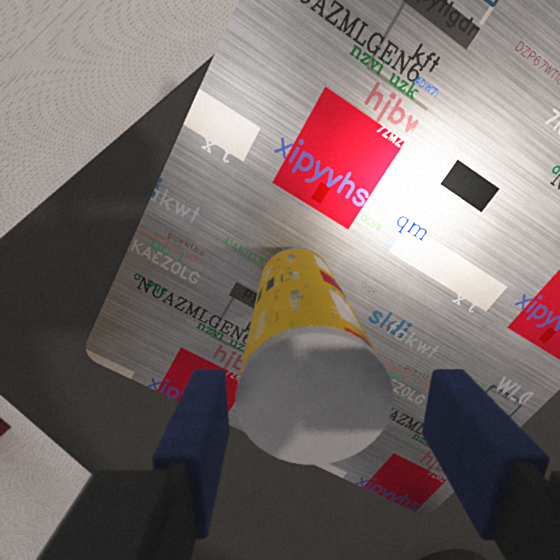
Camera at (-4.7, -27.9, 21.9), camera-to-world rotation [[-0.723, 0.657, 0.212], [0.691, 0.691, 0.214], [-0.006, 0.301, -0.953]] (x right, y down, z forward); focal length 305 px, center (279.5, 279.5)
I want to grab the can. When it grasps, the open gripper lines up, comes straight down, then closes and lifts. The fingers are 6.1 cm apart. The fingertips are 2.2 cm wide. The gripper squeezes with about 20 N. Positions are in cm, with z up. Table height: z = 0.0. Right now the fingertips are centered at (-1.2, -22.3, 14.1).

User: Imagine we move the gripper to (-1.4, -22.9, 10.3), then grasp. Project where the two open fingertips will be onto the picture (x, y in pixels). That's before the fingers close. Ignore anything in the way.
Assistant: (234, 328) and (379, 328)

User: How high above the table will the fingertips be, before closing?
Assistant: 10.3 cm

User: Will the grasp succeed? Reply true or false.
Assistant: true
